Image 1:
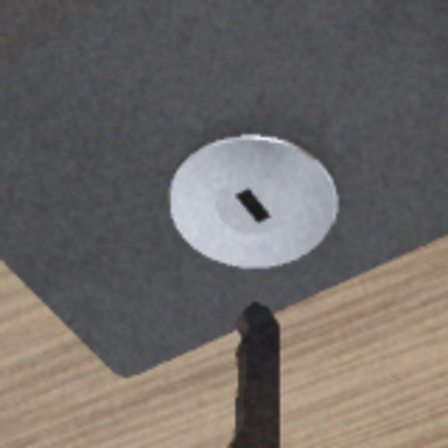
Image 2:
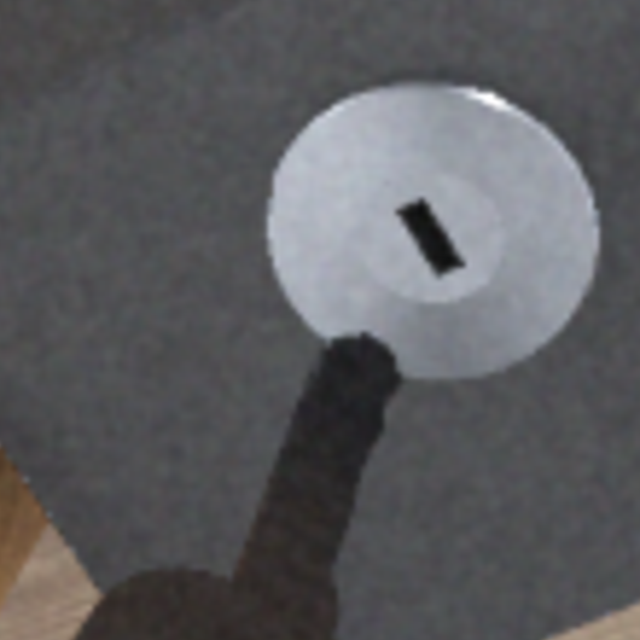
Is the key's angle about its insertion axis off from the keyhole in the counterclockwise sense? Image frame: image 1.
Yes.

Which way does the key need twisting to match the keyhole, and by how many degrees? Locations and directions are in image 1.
Clockwise, 30°

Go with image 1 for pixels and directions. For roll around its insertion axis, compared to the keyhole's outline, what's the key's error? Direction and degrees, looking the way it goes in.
Counterclockwise 30°

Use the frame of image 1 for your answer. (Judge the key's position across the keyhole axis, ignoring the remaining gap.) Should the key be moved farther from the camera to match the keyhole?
No

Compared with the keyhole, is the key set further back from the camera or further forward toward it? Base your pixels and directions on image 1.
Further back

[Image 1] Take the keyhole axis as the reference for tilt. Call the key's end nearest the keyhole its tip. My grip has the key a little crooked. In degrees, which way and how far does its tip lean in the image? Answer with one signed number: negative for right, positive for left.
3°

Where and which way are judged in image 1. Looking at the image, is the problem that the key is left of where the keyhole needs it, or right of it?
It's right of it.
